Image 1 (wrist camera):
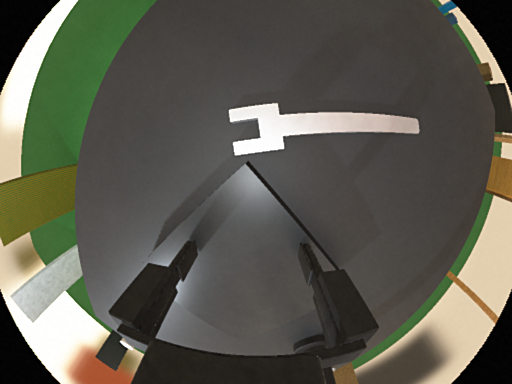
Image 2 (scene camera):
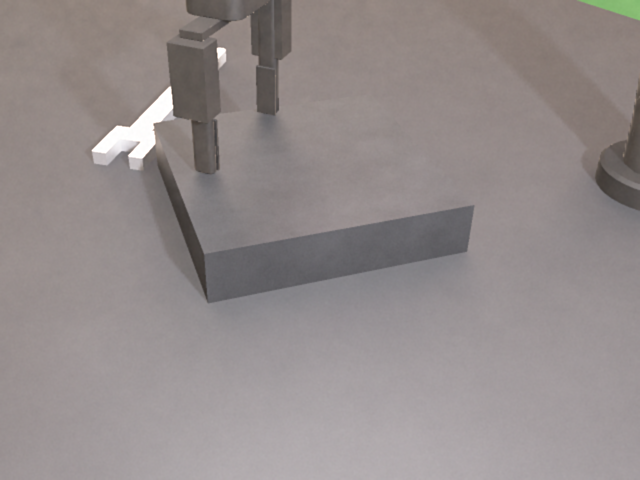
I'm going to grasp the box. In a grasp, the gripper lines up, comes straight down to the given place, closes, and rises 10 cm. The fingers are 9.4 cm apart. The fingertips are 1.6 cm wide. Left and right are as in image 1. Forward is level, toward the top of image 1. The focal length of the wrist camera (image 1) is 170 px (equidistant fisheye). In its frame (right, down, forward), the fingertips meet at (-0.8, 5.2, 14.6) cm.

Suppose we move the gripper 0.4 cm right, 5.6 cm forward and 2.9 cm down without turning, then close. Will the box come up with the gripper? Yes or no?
No
